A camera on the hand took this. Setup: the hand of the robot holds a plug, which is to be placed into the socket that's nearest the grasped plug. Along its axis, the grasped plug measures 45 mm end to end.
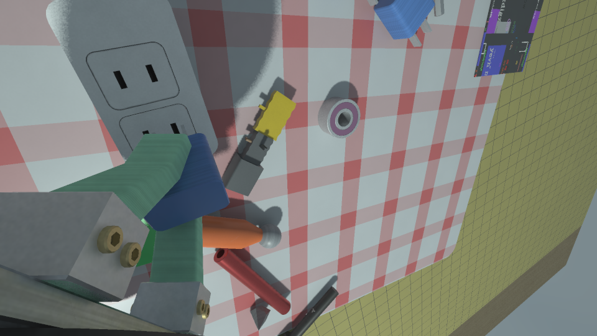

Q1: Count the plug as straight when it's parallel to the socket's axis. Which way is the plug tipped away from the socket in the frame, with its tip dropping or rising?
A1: rising
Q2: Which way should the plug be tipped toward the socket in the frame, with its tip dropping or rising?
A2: dropping
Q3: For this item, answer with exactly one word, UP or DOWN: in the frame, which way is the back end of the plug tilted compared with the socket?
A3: DOWN
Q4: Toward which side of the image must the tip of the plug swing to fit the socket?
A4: Right
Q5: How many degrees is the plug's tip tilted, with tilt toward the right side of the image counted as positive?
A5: -4°
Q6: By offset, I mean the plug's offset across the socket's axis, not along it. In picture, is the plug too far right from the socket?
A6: Yes
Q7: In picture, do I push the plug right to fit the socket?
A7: No
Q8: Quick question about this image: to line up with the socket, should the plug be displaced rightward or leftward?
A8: It should be displaced leftward.
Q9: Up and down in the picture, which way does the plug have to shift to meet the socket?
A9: Down
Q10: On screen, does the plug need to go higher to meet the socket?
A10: No
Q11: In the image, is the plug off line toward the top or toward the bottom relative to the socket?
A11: Toward the top
